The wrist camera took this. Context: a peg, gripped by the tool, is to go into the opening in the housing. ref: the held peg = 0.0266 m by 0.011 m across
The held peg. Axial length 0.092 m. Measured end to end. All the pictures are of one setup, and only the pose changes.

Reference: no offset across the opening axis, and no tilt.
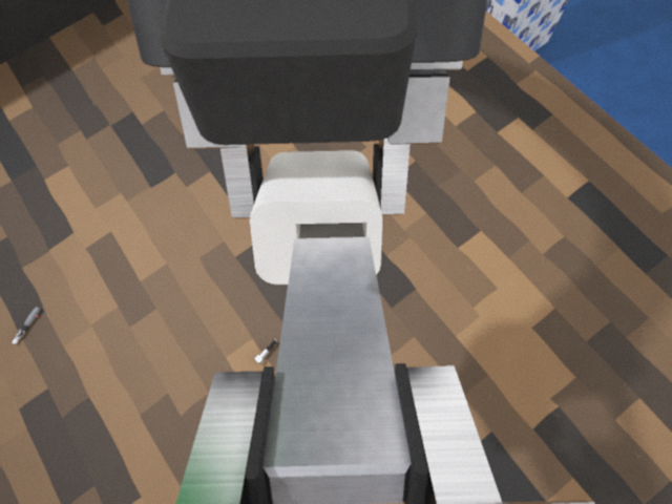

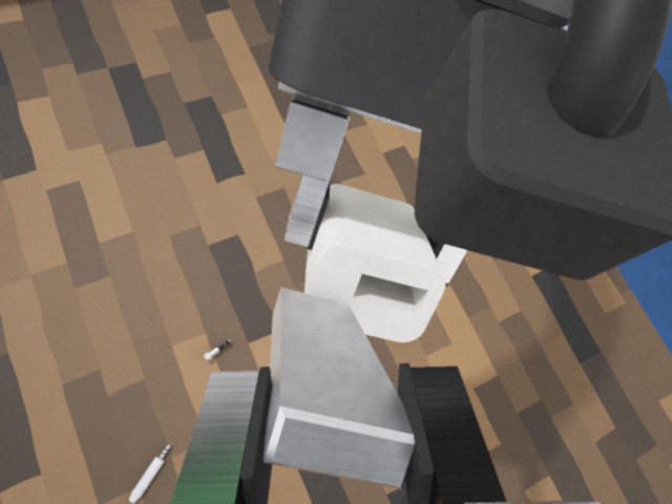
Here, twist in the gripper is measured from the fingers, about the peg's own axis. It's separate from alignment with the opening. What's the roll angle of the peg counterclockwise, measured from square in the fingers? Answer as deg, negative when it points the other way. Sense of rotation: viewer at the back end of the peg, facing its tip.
-18

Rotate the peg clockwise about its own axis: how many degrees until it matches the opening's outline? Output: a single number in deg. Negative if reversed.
-1

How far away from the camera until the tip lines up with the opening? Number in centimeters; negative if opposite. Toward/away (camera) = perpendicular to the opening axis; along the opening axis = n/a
-0.16
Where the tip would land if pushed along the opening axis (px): (311, 303)

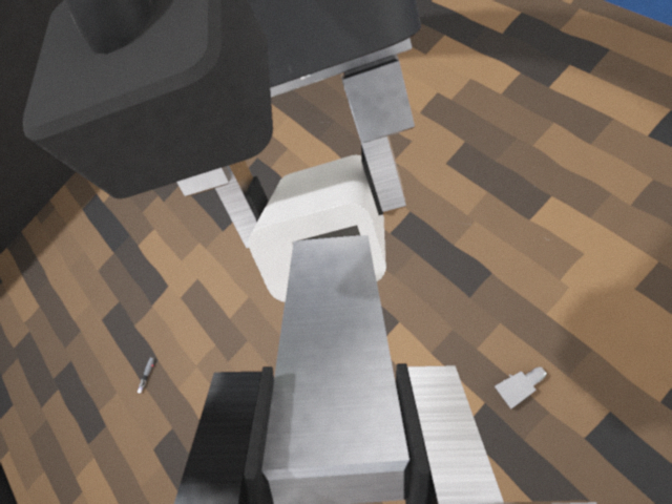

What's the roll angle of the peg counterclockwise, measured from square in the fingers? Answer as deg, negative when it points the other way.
4

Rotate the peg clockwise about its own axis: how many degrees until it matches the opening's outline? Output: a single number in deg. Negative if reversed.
-13

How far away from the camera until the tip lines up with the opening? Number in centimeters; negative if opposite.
0.46
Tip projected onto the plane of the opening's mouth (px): (334, 236)

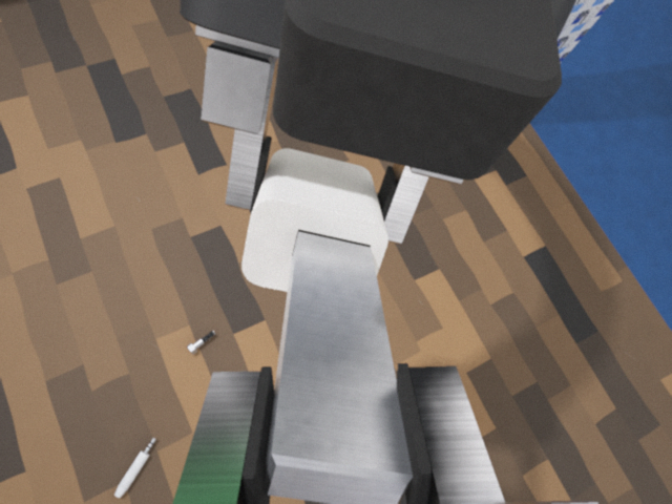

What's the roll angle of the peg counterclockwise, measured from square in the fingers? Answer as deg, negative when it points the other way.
-15

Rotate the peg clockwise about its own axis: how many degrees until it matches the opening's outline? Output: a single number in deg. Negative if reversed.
0

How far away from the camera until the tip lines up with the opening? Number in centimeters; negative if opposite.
-0.01
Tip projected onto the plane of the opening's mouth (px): (331, 250)

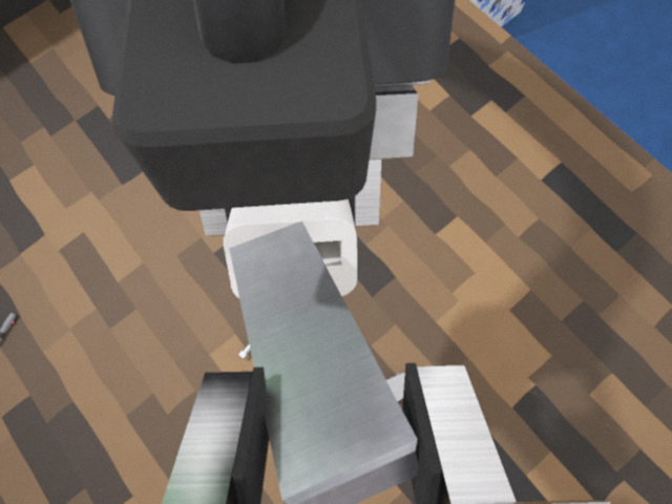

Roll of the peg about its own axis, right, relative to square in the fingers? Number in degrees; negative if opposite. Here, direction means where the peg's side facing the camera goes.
-13

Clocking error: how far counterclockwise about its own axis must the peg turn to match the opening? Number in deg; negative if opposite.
-12

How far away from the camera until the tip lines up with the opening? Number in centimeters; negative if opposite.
0.97
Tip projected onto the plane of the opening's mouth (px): (271, 232)

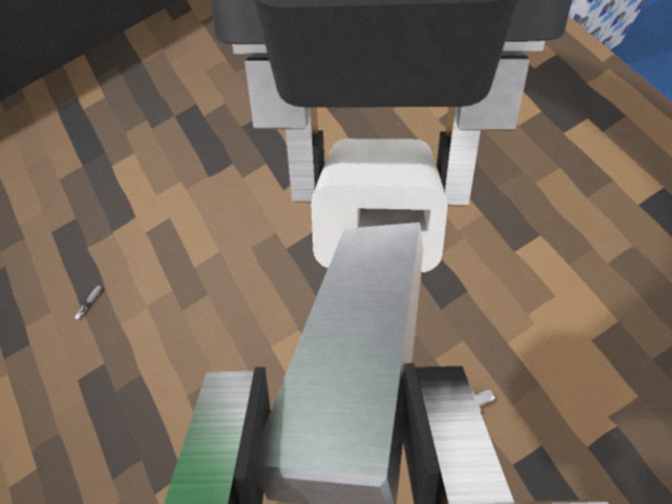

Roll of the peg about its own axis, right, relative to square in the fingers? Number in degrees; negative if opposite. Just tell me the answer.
-12

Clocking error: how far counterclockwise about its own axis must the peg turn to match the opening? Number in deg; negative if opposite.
-11

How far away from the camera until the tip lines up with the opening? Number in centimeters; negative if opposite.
-0.03
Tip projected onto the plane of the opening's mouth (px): (383, 223)

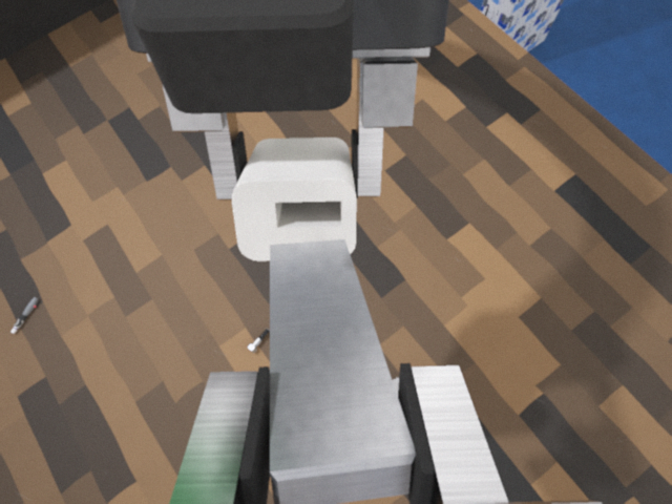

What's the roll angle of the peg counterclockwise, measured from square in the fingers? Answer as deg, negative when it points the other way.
0

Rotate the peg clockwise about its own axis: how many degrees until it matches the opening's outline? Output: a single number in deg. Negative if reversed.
0

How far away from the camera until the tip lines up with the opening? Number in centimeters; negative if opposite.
-0.41
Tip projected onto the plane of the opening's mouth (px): (310, 223)

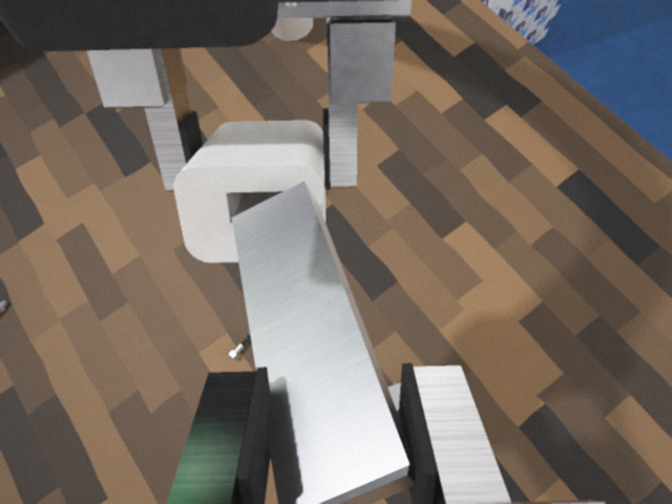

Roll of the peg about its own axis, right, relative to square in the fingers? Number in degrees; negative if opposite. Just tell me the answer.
-21

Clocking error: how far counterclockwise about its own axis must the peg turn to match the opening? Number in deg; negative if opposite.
-23

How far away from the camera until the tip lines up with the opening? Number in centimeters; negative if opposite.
0.21
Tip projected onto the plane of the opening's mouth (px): (276, 203)
